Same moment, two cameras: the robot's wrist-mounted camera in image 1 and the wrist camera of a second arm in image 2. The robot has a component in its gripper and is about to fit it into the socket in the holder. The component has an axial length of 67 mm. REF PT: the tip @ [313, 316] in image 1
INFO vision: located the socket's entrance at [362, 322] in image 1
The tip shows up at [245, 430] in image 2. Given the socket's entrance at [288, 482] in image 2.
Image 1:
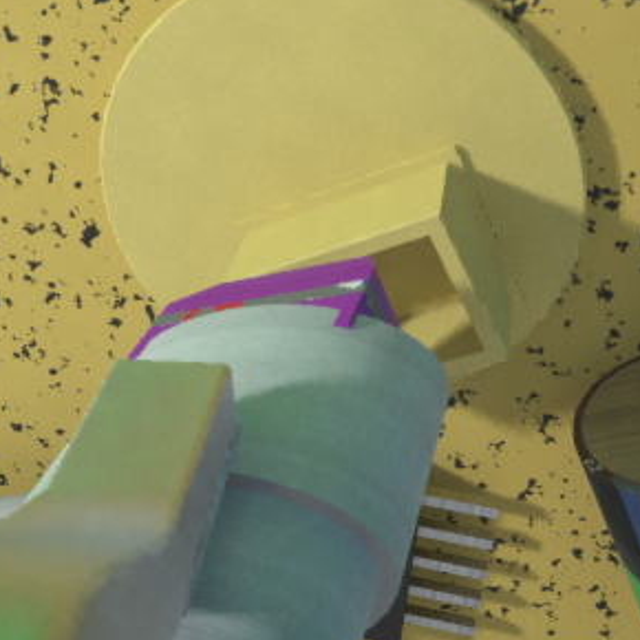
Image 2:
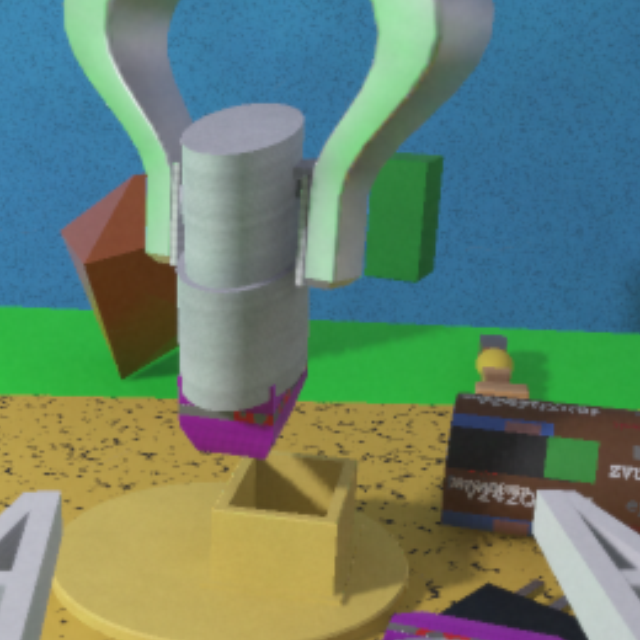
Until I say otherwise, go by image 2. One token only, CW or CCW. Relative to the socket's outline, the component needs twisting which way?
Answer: CCW

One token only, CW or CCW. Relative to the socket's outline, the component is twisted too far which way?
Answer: CW

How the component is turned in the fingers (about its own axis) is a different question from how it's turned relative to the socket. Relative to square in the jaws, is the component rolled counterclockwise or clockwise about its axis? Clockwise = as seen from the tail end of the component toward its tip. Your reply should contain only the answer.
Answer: Counterclockwise

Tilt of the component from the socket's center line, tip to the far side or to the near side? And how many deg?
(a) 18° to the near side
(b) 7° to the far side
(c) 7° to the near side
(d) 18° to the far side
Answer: b

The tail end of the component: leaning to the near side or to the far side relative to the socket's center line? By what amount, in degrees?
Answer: Near side, 7°

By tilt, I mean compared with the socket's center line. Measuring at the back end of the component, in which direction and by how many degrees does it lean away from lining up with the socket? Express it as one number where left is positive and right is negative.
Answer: +2°

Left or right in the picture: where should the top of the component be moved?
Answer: Right
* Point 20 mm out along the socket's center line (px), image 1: [340, 411]
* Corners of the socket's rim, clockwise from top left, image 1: [243, 295], [429, 234], [485, 350], [303, 400]
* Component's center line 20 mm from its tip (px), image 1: [261, 417]
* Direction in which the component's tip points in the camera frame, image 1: [0.29, -0.42, 0.86]
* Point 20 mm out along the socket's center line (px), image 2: [292, 398]
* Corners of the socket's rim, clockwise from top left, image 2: [256, 452], [344, 462], [325, 517], [227, 505]
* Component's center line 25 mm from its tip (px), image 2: [245, 325]
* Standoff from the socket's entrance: 12 mm
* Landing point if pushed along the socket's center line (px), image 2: [244, 479]
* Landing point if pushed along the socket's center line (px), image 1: [329, 270]

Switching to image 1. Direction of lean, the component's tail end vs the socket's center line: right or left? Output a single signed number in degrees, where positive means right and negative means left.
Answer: -6

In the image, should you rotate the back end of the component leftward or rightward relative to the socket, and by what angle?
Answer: Rightward, 6°
